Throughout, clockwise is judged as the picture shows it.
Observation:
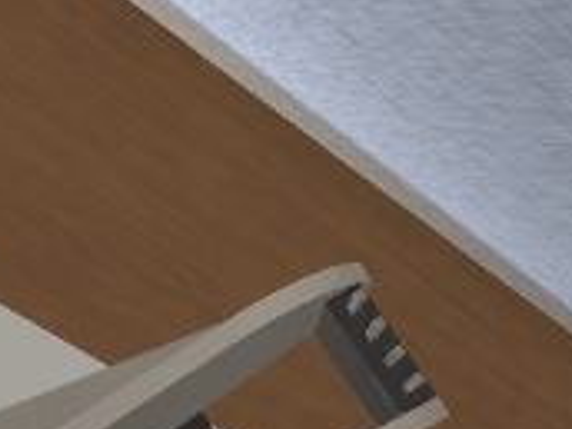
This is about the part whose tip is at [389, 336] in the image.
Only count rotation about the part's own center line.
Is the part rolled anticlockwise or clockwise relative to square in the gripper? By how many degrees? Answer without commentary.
Anticlockwise, 4.4 degrees
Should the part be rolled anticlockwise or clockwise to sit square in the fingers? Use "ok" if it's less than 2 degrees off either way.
Clockwise
